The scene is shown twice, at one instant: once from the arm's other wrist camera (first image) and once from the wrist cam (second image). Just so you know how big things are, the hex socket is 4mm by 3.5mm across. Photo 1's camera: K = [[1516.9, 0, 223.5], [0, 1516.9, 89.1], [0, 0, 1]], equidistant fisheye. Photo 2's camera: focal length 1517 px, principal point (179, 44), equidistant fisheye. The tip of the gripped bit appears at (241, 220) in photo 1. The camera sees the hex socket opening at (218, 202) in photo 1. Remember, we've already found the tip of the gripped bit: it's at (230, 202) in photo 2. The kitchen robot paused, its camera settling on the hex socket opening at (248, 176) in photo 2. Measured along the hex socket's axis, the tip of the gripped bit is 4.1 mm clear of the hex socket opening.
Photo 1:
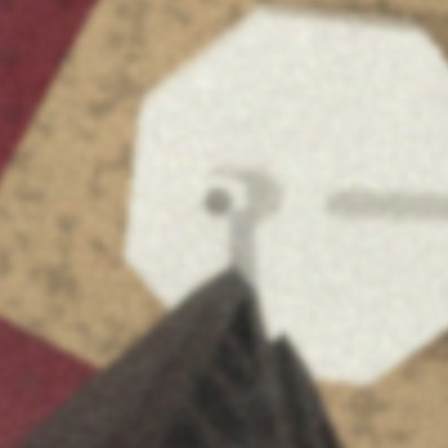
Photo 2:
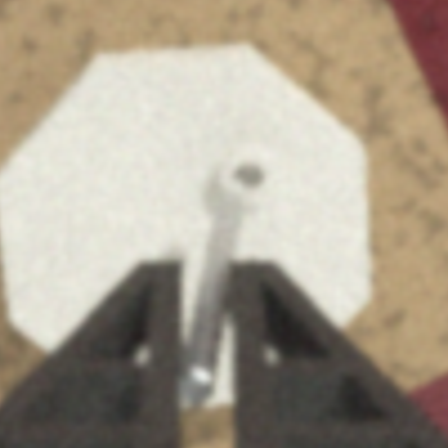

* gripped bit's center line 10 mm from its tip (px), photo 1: (242, 255)
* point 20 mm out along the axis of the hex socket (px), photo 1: (214, 260)
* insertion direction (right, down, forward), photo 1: [0.02, -0.23, 0.97]
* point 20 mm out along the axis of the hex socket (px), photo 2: (254, 235)
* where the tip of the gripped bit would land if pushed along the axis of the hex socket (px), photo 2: (230, 190)
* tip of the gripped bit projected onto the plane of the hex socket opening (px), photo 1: (241, 209)
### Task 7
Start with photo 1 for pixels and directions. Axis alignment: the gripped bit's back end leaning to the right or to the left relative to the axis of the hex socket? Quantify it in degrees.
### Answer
right, 2°
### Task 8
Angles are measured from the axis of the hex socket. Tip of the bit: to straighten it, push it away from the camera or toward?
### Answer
Away
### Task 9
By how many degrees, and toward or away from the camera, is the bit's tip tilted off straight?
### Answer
4 degrees, toward the camera.
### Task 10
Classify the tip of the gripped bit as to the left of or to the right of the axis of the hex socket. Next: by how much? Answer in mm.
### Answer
right, 2.7 mm
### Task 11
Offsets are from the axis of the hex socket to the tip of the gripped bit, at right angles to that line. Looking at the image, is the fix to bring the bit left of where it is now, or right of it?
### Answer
The fix is to bring it left.
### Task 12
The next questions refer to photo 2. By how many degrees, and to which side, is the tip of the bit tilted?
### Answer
4° to the right
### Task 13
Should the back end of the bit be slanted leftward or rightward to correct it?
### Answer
It should be slanted rightward.
